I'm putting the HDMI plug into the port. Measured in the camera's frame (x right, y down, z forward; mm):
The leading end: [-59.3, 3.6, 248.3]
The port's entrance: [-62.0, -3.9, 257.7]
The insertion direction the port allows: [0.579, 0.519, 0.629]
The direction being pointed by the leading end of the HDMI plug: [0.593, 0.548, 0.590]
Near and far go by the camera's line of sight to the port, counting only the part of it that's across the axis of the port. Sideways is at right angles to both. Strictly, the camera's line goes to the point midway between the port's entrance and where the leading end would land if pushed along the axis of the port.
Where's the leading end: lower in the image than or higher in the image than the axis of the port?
Lower
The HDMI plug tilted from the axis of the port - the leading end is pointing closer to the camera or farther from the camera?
Closer
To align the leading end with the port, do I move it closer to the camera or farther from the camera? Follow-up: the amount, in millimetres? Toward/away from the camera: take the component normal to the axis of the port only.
10.8 mm farther
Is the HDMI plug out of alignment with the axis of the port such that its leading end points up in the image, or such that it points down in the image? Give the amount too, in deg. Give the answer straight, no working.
1° down
